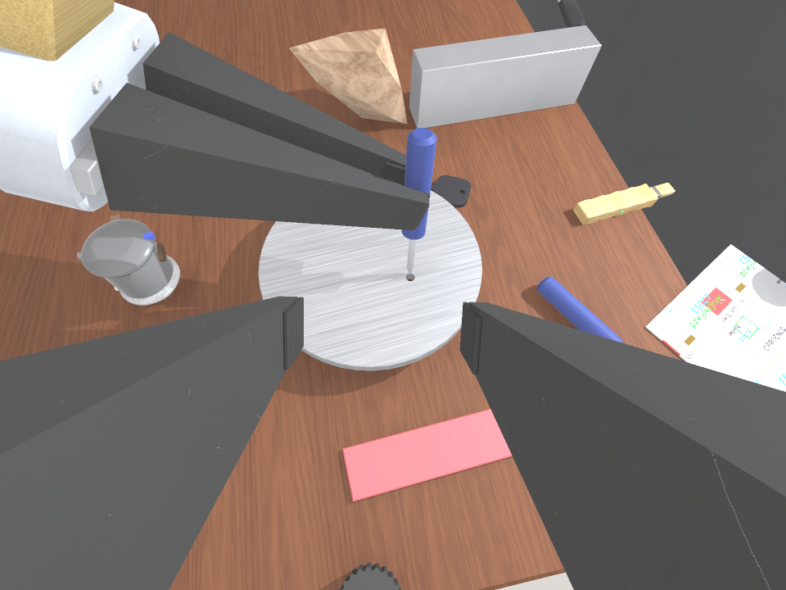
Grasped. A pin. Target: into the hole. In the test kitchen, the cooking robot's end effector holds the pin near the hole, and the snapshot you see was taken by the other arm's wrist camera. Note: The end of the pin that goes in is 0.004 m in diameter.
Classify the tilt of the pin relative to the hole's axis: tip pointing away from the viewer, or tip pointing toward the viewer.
Toward
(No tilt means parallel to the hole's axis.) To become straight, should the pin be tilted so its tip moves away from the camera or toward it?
It should be tilted so its tip moves away from the camera.
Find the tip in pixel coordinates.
(409, 274)
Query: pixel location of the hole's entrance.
(410, 277)
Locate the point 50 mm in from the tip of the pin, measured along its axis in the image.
(415, 208)
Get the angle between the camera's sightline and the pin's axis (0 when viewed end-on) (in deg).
40°
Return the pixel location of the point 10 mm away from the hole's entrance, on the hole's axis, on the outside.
(411, 268)
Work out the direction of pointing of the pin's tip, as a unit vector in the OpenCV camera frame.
[-0.02, 0.61, 0.79]
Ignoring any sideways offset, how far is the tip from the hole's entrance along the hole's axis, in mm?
0.2 mm
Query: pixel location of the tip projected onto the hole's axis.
(410, 277)
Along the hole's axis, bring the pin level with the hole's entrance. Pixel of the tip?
(409, 274)
